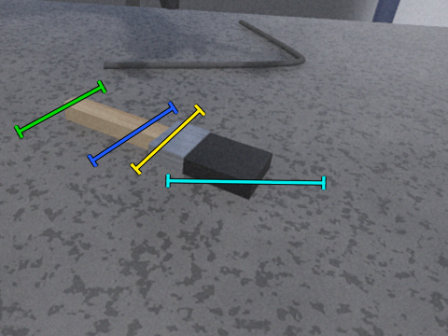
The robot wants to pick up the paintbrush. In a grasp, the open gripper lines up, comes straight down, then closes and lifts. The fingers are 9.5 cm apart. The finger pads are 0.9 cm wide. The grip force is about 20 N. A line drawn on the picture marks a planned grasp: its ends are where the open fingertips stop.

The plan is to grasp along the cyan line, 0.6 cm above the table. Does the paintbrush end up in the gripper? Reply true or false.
false
